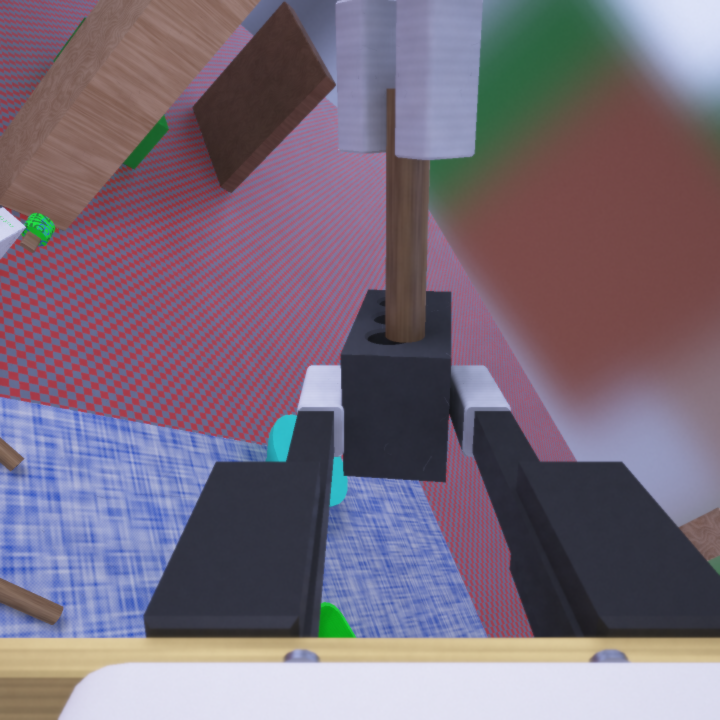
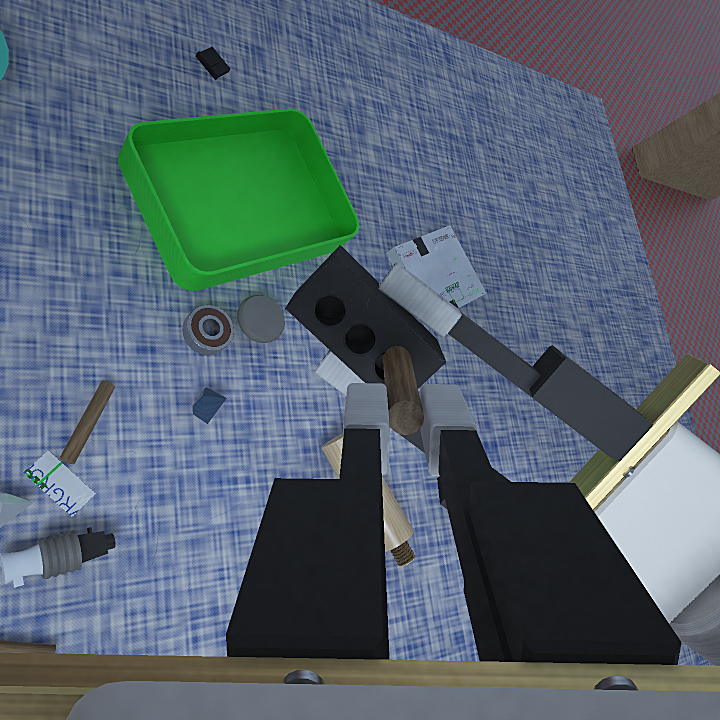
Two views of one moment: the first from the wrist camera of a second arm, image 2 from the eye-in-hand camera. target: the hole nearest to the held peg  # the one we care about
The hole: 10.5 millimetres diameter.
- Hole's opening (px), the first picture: [388, 336]
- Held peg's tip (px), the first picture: [405, 335]
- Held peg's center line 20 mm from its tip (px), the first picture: [406, 255]
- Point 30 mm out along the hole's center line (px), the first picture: [389, 213]
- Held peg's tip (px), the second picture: [396, 359]
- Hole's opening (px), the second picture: [389, 367]
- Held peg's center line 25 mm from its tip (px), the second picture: [400, 381]
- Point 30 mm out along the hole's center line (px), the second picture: [392, 396]
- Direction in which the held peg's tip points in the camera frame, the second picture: [0.01, -0.28, 0.96]
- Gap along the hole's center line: 0 mm
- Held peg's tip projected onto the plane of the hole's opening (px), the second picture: [396, 359]
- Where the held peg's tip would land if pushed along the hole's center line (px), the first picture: [405, 336]
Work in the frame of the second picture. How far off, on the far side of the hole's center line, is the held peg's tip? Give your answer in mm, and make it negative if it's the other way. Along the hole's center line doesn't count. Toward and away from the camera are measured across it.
-3
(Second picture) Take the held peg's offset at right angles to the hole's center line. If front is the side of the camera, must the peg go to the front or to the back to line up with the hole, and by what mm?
To the back, 3 mm.
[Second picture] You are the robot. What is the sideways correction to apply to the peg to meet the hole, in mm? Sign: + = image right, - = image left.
-3 mm
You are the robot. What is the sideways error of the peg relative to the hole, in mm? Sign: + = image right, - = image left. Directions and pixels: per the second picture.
+3 mm
